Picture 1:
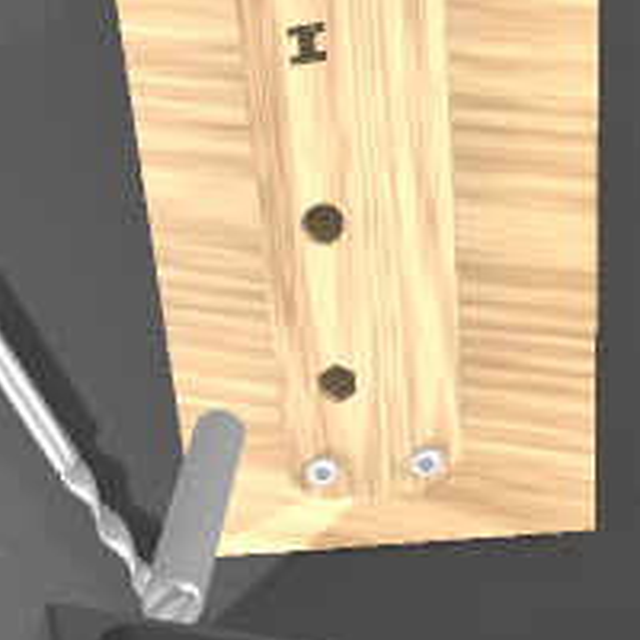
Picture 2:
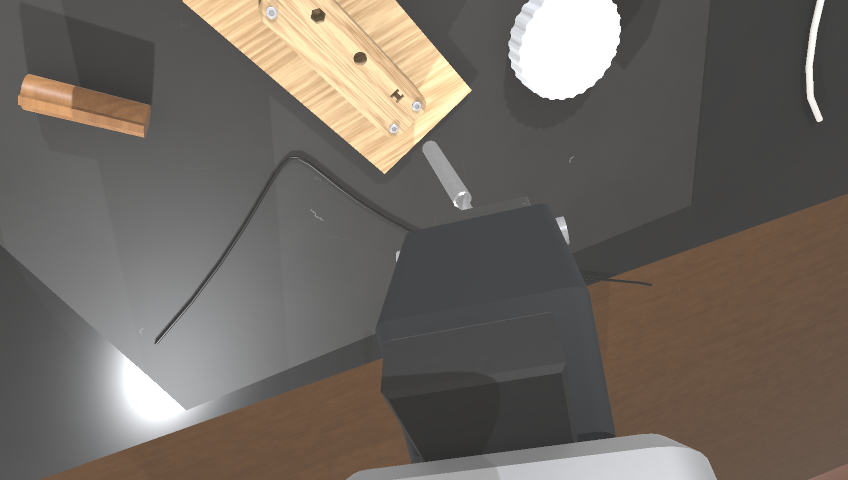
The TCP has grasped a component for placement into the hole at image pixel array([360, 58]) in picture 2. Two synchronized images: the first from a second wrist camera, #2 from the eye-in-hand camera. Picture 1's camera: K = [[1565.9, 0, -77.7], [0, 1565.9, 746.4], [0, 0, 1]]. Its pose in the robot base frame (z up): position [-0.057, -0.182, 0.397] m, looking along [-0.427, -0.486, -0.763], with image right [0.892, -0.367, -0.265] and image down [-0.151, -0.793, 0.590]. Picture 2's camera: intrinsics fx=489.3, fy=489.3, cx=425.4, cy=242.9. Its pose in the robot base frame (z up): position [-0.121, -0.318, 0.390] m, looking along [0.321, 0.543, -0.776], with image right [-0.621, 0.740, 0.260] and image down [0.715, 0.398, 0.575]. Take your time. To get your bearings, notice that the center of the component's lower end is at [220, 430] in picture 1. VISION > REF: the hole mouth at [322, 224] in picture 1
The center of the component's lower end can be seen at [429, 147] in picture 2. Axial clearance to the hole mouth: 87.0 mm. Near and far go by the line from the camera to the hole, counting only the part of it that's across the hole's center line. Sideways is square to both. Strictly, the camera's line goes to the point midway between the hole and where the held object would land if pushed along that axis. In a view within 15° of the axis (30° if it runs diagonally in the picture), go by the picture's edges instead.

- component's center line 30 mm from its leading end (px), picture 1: [178, 582]
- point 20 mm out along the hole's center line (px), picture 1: [312, 274]
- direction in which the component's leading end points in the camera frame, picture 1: [0.26, -0.59, 0.76]
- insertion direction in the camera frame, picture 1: [0.26, -0.59, 0.76]
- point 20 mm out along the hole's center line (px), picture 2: [367, 72]
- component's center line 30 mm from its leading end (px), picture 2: [458, 193]
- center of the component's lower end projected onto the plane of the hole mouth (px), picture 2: [379, 67]
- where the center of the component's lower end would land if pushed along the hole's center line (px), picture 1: [293, 165]
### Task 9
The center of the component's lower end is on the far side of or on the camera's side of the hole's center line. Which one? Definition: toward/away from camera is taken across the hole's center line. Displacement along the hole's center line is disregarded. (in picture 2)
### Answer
far side
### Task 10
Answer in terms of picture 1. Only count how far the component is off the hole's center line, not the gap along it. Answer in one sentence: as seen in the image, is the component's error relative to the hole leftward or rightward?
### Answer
Its error is leftward.
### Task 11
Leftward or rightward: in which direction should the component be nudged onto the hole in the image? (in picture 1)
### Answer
Rightward
